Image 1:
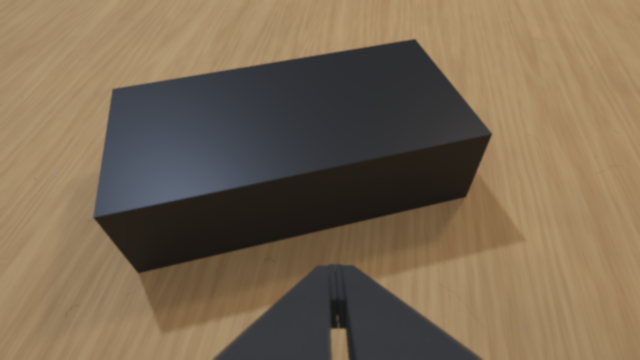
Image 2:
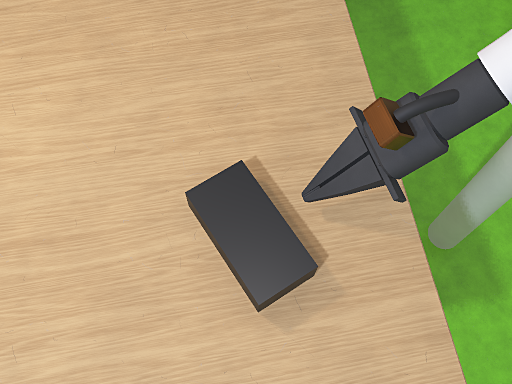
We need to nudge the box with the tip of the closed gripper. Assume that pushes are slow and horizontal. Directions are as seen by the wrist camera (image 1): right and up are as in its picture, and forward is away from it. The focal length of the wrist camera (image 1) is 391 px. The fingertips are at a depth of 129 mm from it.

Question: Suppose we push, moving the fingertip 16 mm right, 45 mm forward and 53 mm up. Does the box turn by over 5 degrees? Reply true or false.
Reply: true

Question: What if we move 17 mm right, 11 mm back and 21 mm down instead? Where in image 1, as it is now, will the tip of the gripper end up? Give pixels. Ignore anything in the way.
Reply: [393, 354]
